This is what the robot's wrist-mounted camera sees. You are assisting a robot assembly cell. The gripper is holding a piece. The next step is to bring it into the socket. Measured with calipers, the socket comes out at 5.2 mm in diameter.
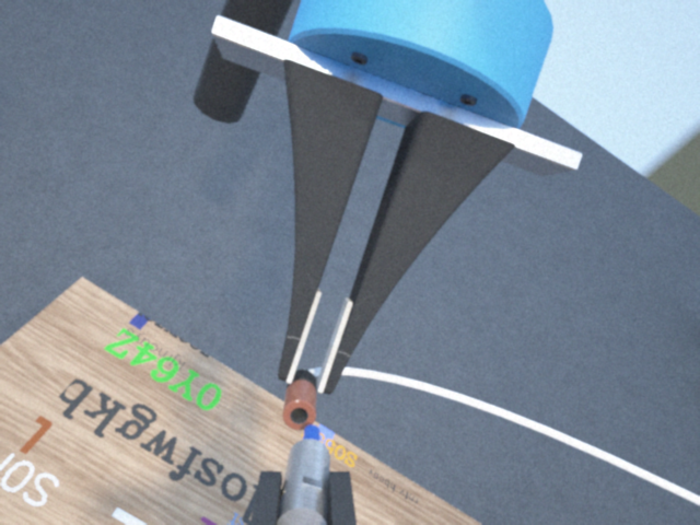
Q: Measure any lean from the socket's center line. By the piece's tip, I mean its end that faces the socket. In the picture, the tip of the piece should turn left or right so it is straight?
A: left
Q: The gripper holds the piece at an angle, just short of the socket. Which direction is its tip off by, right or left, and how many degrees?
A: Right, 2 degrees
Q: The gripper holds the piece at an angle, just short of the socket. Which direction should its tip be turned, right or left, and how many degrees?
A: Left, 2 degrees
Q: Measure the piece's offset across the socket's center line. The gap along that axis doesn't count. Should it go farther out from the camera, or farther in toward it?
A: Farther in toward the camera, 1.3 mm.
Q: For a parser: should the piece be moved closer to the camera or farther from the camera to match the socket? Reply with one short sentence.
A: It should be moved closer to the camera.
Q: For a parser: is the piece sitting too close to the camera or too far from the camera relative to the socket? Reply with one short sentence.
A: It is too far from the camera.
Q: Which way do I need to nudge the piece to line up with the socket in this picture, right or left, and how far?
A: Left, 4.2 mm
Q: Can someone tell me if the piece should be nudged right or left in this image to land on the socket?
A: It should be nudged left.
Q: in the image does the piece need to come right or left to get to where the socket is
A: left
